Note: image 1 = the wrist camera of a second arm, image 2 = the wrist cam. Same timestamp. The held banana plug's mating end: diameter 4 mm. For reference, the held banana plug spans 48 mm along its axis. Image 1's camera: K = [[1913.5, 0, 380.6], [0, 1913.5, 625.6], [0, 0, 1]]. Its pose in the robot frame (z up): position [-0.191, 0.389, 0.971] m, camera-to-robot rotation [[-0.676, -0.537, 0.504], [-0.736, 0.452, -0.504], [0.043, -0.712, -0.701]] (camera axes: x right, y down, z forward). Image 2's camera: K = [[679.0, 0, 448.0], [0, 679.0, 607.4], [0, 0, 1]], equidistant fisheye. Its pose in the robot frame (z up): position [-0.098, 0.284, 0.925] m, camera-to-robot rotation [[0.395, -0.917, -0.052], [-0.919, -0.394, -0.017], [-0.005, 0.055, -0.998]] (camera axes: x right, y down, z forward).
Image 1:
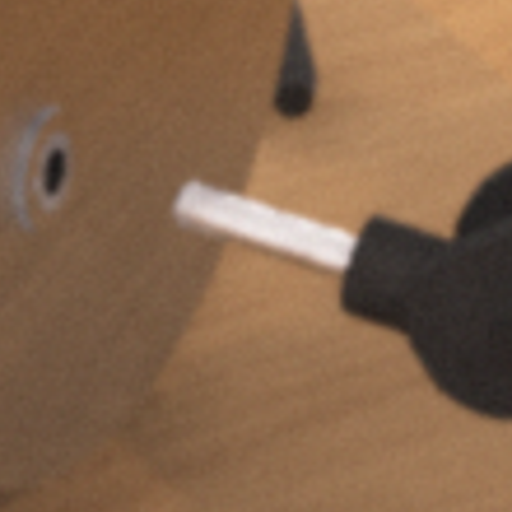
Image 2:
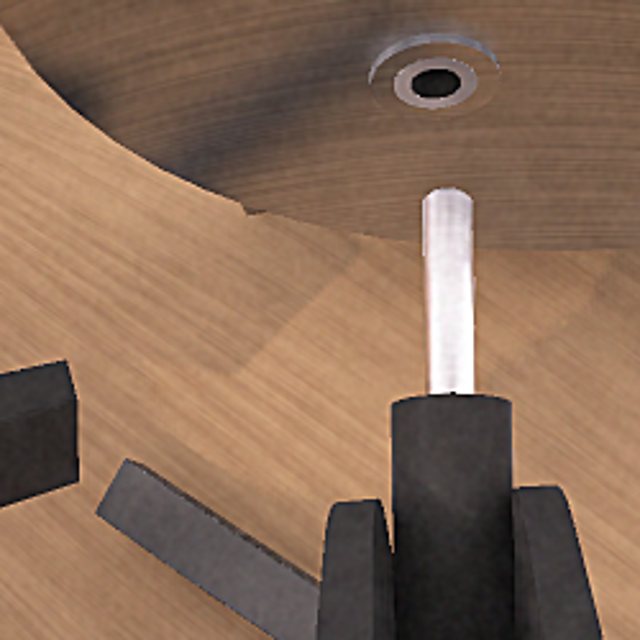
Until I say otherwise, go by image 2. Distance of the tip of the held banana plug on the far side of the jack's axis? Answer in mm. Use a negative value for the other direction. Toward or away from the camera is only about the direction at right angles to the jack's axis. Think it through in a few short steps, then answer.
Image 2: tip at (447, 195), jack at (435, 83)
Image 1: tip at (181, 201), jack at (54, 172)
Let g be the gap along the axis, d the offset away from image 2's camera, and s the offset to the right in image 2
s ≈ 0.0 mm
In image 2 it looks 9.6 mm out along the axis: 0.75 g + 0.66 d = 9.6
In image 1 it looks 0.0 mm across the axis (down is positive): 0.8 d - 0.6 s = 0.0
Solving: g = 12.8 mm, d = 0.0 mm
Final answer: 0.0
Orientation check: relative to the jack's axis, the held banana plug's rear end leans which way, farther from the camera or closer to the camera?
farther
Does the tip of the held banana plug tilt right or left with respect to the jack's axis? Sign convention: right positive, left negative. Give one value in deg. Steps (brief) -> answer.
Tip at (447, 195)
30 mm back along its center line: (453, 560)
If it were straight, that would be at (479, 560)
The difference has a component of 26.6 px left
At about 13.36 px/mm, that's 26.6 / 13.36 = 2.0 mm
Its rear end leans asin(2.0 / 30) = 4° that way, so its tip points right
Final answer: 4
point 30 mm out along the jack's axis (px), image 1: (358, 243)
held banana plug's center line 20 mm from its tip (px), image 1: (381, 271)
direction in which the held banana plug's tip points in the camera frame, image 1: [-0.91, -0.35, 0.20]
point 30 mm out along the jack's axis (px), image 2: (465, 390)
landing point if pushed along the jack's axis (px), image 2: (435, 83)
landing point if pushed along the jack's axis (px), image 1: (54, 171)
